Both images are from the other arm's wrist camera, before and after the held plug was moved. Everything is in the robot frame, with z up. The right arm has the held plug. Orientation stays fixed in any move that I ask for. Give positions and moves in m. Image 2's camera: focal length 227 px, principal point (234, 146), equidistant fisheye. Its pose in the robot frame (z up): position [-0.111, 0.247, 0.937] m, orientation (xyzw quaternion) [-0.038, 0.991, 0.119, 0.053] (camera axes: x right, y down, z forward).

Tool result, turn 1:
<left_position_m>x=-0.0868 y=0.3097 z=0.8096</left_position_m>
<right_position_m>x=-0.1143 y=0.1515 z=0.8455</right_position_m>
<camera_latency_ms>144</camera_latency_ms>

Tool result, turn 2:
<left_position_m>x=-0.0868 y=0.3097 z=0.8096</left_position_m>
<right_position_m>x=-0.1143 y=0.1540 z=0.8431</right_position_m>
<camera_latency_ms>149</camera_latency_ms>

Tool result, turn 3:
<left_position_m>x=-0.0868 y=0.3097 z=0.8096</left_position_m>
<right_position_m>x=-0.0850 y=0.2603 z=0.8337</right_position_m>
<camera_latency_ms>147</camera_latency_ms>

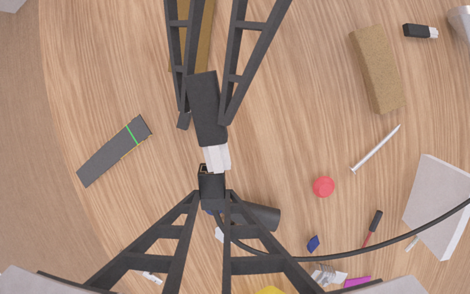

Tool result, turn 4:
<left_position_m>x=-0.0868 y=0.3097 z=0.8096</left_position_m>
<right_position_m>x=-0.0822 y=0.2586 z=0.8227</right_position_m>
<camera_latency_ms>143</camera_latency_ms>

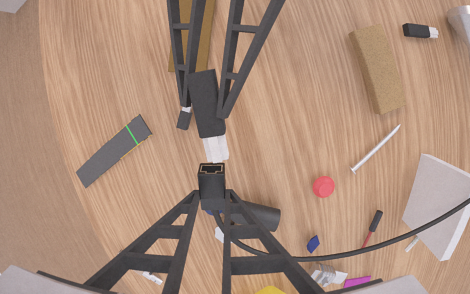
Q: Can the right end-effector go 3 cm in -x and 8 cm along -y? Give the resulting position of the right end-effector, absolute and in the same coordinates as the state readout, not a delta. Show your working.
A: Now at x=-0.0822 y=0.2586 z=0.8227
Move by x=-0.0300 y=-0.0800 z=0.0000
x: -0.0822 - 0.0300 = -0.1122
y: 0.2586 - 0.0800 = 0.1786
z: 0.8227 + 0.0000 = 0.8227
Answer: x=-0.1122 y=0.1786 z=0.8227
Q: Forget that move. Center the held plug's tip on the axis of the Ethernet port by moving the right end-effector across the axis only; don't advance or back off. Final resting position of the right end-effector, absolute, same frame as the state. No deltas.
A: x=-0.0768 y=0.2583 z=0.8192
